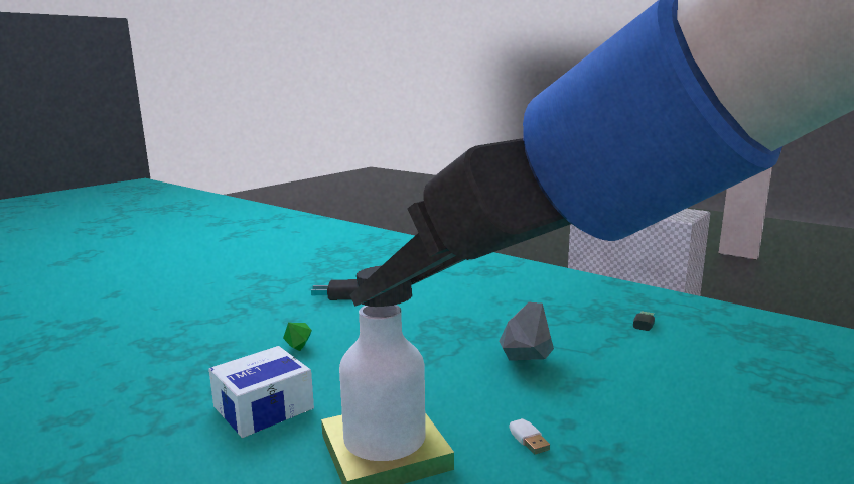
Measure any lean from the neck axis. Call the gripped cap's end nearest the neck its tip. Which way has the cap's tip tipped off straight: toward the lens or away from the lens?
Toward the lens, by 4°.
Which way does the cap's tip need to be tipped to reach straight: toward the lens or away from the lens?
Away from the lens, by 4°.
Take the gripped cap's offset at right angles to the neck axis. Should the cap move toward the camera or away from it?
away
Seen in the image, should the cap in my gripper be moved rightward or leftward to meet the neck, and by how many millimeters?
Leftward, 3.6 mm
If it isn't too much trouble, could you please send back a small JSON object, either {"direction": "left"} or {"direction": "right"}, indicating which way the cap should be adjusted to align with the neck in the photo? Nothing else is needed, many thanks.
{"direction": "left"}
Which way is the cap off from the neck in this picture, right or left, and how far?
Right, 3.6 mm
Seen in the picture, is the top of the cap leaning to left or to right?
left
